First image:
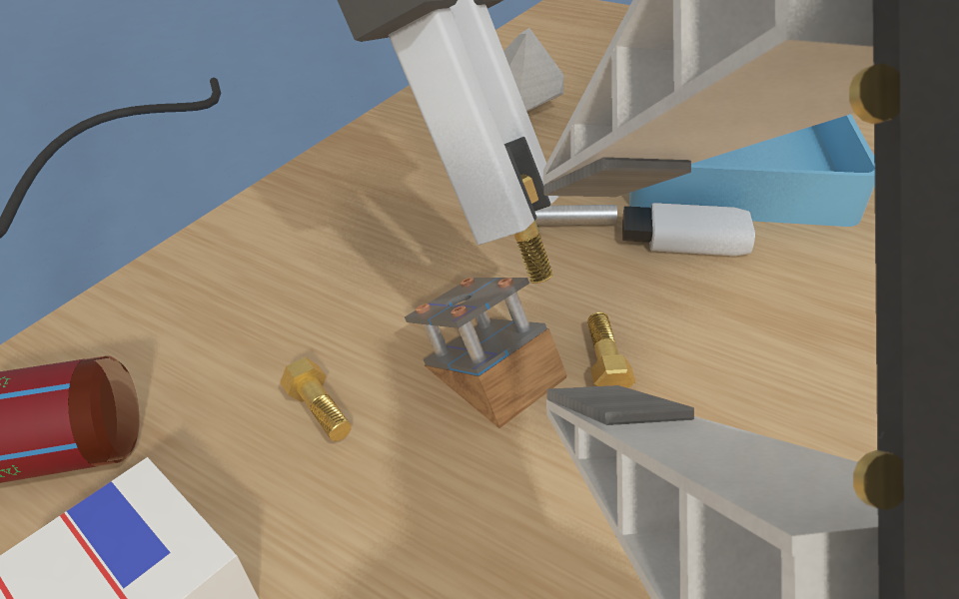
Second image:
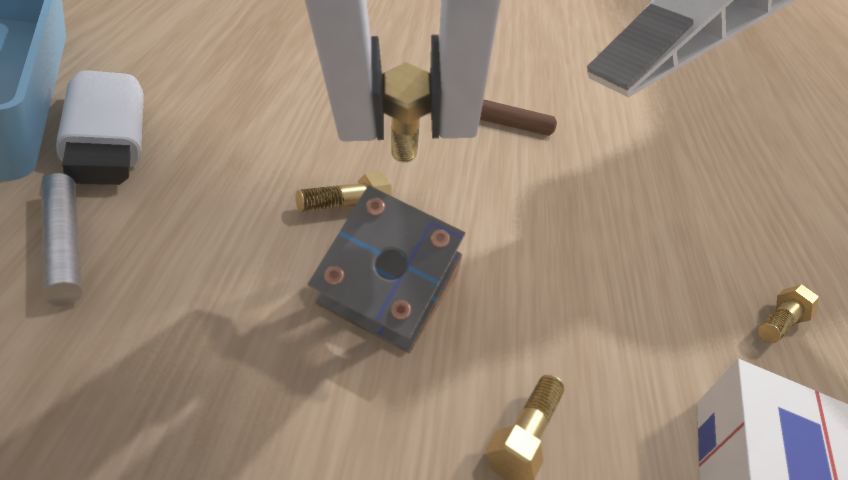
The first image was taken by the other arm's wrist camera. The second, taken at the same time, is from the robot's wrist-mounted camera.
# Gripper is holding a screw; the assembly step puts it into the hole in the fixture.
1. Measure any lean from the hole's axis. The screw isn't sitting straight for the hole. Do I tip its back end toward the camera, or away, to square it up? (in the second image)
Toward
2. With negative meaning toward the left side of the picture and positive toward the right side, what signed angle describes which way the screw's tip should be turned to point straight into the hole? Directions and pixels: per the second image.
+1.6°
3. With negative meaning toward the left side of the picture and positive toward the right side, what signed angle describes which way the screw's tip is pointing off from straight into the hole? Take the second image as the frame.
-1.6°
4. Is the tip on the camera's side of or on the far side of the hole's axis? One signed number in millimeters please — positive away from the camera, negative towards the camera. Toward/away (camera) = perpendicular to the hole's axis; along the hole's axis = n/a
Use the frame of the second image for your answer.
34
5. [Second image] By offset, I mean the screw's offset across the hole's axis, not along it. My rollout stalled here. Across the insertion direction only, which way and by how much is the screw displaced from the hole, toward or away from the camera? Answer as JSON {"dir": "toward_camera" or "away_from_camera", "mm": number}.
{"dir": "away_from_camera", "mm": 34}
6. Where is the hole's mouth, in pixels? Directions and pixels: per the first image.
(458, 299)
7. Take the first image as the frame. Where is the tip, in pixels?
(541, 278)
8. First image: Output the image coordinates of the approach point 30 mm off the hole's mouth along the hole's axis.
(425, 220)
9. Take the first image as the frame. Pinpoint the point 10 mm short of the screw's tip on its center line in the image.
(532, 249)
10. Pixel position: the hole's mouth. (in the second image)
(390, 263)
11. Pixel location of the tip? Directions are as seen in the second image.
(404, 151)
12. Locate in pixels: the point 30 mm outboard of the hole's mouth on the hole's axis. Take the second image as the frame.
(388, 223)
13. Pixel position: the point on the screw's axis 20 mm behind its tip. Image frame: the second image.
(405, 112)
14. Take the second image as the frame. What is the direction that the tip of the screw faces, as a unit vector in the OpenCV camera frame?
[-0.05, 0.40, 0.91]
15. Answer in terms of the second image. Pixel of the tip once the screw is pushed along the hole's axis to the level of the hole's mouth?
(404, 155)
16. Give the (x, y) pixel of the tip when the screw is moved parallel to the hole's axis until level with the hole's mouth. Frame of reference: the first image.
(543, 283)
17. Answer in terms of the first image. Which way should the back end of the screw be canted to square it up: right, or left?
It should be canted left.
